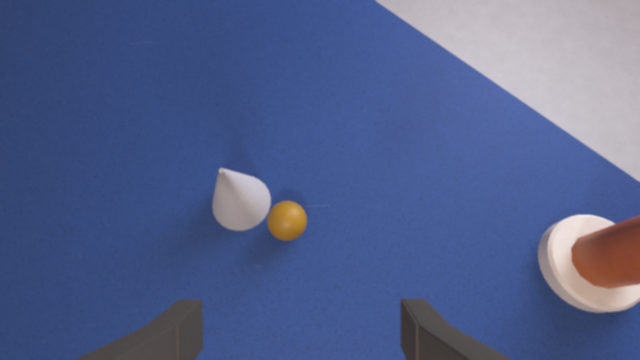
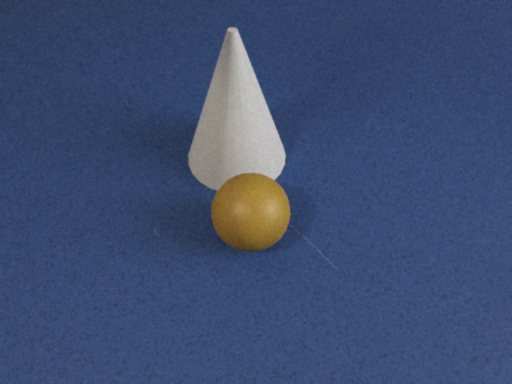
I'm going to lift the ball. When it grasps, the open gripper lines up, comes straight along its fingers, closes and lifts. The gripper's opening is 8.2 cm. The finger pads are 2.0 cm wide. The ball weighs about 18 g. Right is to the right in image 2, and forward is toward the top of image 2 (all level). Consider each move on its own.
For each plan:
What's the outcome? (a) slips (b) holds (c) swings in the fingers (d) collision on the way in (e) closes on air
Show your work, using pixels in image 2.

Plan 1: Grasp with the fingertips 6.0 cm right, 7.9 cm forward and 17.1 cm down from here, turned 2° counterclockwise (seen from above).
Open fingertips: (193, 149) and (303, 264)
Their height above the table: 3.2 cm
Way in: clear.
The fingers overlap it by 0.6 cm from their tips.
They meet a corner or a slope.
That's too steep for friction to hold.
Answer: a

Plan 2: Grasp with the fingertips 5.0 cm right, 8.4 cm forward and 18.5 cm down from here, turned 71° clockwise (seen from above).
Open fingertips: (167, 269) and (267, 158)
Their height above the table: 1.7 cm
Way in: a finger hits the cone at (228, 28).
Answer: d
